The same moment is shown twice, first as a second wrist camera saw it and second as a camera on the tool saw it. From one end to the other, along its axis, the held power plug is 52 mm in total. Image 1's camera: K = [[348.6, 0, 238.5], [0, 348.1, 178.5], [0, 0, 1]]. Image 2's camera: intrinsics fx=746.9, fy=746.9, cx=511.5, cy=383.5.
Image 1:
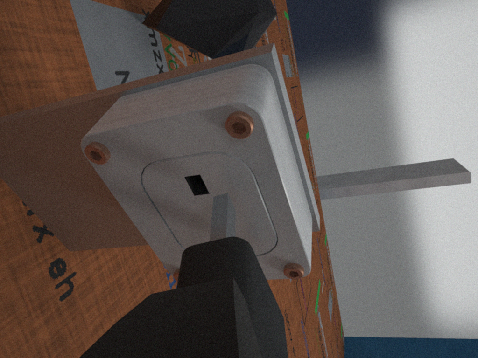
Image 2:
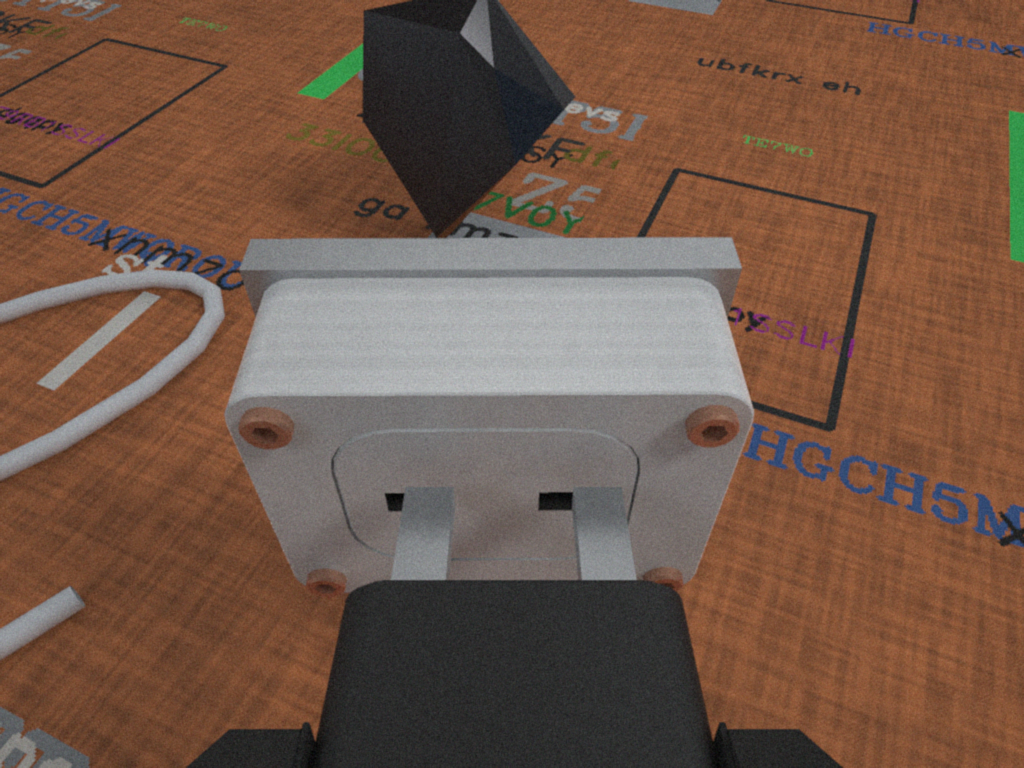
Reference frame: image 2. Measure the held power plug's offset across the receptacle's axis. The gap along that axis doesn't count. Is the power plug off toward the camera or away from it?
toward
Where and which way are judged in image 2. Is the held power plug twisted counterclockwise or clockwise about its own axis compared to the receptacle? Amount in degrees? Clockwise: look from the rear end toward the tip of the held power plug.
0 degrees
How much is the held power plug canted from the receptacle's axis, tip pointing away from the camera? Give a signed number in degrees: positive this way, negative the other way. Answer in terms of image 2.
+11
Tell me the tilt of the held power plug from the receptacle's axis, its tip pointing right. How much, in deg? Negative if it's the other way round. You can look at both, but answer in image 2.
0
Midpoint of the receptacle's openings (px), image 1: (211, 213)
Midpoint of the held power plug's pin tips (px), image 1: (237, 229)
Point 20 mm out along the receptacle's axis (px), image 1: (192, 269)
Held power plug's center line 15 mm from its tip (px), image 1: (237, 272)
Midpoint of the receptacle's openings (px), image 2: (487, 501)
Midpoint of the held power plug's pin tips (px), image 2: (513, 495)
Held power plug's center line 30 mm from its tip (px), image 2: (514, 709)
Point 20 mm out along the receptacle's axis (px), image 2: (484, 635)
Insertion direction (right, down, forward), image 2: [-0.01, -0.74, 0.67]
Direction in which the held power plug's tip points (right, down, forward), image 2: [0.00, -0.60, 0.80]
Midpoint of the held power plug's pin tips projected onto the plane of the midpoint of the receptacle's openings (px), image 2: (513, 470)
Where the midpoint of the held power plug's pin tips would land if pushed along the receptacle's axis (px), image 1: (240, 219)
